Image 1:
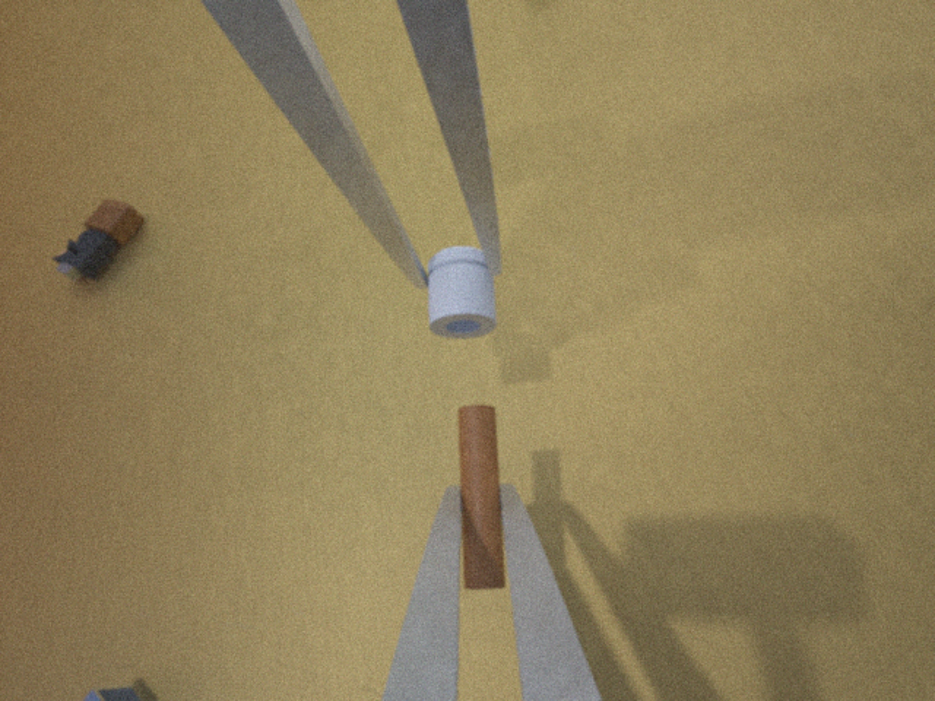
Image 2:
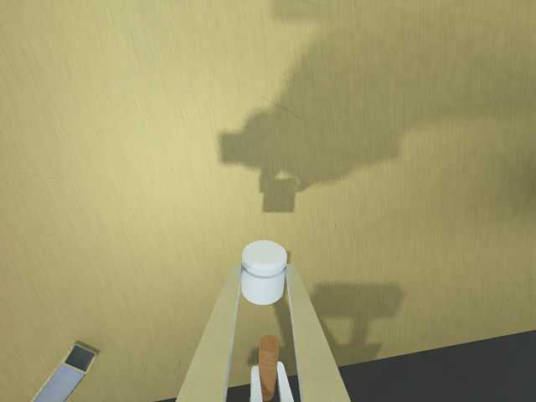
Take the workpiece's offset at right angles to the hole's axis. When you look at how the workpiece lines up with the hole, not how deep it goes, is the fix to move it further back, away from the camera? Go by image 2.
Yes
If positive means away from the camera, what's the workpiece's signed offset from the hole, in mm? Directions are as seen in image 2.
-9.8 mm
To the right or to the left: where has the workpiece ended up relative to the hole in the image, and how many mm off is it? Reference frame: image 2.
To the right, 6.0 mm
